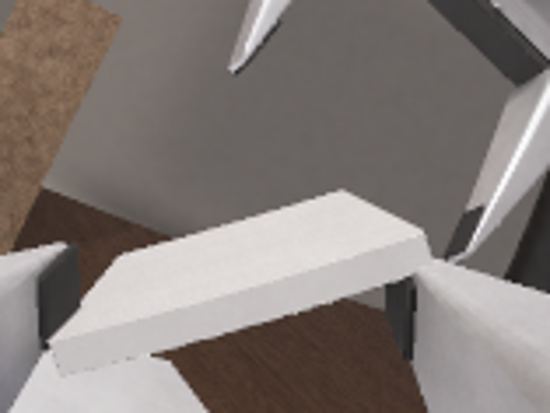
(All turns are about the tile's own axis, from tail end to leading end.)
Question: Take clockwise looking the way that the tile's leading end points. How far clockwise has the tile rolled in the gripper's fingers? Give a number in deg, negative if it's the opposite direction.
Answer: -17.3
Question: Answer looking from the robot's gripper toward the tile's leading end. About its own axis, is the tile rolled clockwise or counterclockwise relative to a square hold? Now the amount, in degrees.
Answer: 17.3° counterclockwise
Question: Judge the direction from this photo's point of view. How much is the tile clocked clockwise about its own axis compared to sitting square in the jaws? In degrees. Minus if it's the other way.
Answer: -17.3
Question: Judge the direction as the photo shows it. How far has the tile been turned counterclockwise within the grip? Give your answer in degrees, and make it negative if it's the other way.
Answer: 17.3
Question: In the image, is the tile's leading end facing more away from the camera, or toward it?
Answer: Away
